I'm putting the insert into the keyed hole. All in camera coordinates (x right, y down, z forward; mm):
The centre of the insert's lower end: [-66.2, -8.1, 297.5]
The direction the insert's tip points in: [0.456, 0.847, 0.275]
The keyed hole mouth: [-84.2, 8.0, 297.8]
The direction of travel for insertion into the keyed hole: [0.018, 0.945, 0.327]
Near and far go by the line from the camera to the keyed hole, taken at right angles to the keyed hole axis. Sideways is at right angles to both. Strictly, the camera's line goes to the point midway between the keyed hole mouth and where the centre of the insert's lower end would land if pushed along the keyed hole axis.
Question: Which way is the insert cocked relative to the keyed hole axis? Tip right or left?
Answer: right

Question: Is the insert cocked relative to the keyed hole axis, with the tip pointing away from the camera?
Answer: no

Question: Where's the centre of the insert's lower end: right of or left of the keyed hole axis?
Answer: right
